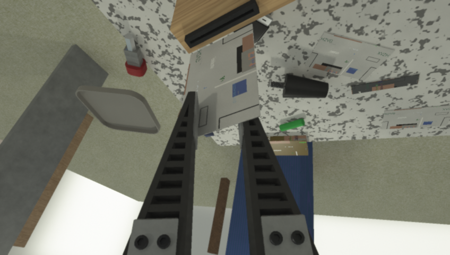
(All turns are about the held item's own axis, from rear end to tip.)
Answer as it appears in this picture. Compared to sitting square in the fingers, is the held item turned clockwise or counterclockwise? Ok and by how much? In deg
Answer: Counterclockwise, 30 degrees
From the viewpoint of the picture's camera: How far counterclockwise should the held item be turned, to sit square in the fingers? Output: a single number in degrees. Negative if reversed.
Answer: -30
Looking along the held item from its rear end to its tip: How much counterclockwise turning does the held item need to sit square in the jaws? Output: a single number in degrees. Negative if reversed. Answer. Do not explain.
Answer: -30
